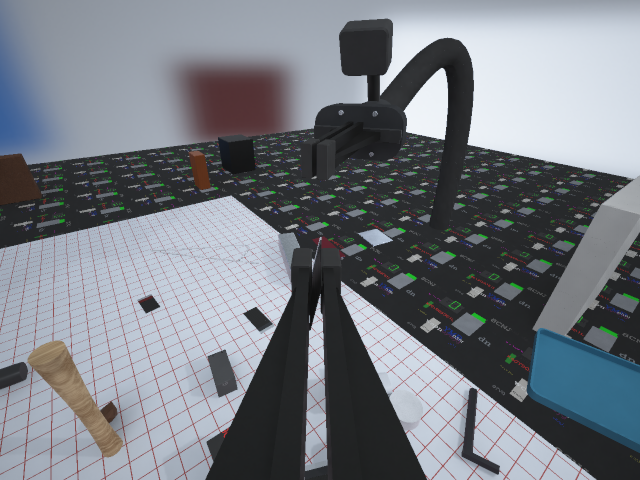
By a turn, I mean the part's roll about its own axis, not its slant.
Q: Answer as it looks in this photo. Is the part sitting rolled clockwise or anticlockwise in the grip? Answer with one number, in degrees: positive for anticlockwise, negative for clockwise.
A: -12.4
